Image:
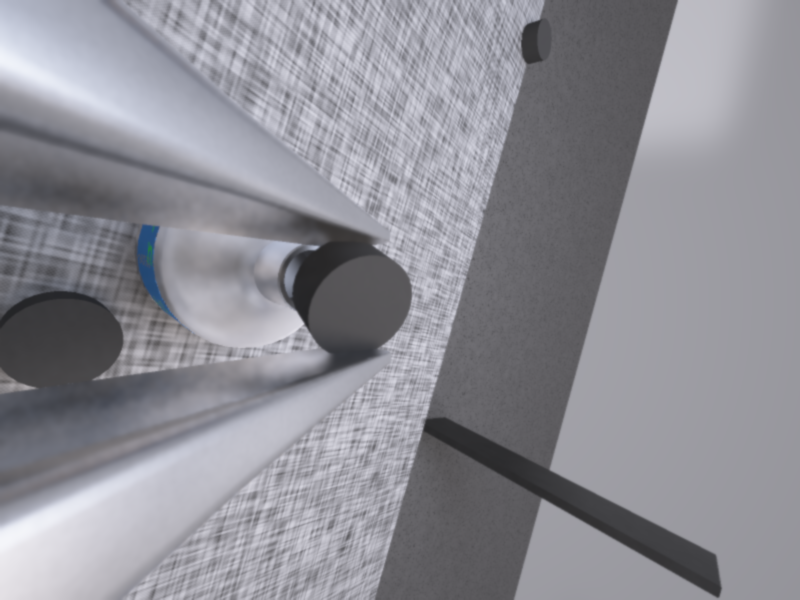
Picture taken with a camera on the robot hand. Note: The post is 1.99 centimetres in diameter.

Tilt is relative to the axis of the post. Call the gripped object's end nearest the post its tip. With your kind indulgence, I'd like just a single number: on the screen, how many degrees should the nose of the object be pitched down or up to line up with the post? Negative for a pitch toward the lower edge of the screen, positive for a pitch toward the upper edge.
-17°
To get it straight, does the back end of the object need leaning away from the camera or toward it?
Away from the camera
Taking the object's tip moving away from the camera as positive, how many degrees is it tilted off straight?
10°
